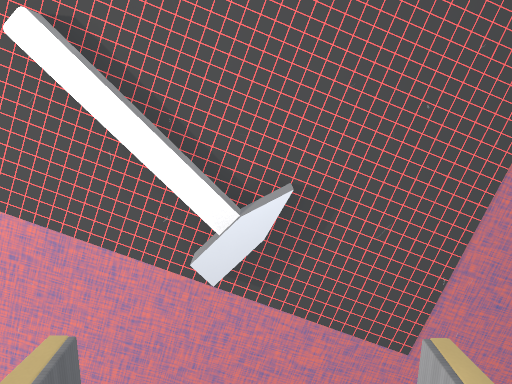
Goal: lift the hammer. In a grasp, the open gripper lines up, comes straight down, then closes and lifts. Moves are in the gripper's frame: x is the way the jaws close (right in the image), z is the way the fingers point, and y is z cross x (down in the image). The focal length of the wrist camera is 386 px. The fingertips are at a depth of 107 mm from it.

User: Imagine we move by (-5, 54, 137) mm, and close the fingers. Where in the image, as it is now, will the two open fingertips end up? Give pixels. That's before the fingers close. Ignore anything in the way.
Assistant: (171, 297) and (315, 298)

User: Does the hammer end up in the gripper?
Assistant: No
